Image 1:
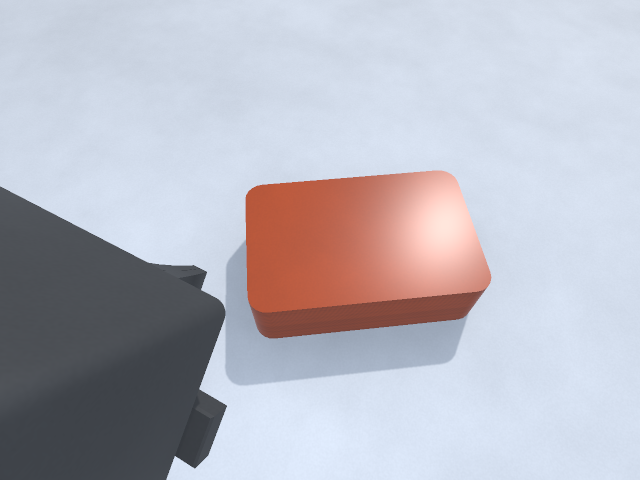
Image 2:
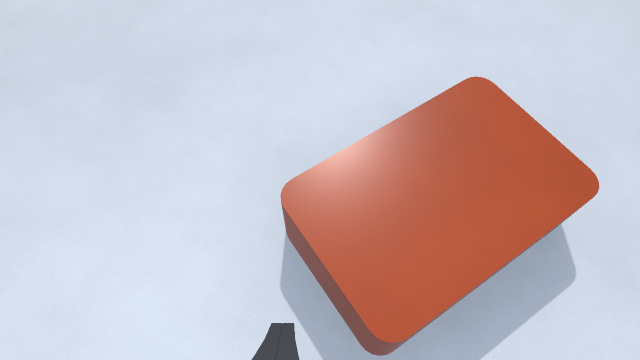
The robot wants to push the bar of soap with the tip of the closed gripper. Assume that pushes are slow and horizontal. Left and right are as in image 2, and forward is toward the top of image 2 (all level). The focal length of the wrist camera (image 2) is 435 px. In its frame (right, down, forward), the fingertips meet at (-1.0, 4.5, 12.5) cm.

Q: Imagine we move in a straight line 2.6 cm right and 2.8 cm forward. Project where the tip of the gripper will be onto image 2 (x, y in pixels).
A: (368, 245)

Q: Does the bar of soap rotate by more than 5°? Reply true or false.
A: false

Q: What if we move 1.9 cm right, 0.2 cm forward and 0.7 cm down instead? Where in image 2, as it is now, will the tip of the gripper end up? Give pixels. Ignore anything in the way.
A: (347, 332)
